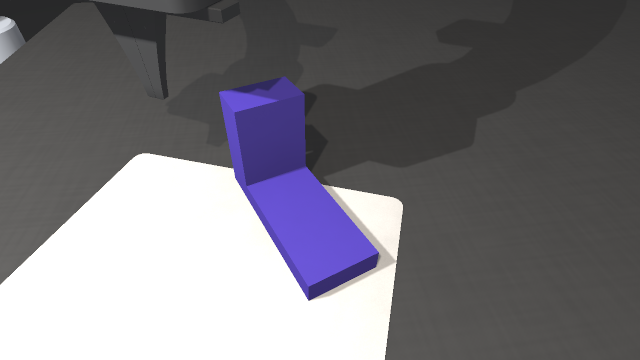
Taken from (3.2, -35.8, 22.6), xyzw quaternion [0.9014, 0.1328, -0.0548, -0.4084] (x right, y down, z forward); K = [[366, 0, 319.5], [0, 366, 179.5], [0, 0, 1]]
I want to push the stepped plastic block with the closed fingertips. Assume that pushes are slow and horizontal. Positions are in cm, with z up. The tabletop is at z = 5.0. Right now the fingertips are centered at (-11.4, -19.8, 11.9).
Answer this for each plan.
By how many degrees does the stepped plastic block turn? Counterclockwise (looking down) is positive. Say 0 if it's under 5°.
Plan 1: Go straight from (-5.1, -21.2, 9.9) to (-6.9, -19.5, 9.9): -10
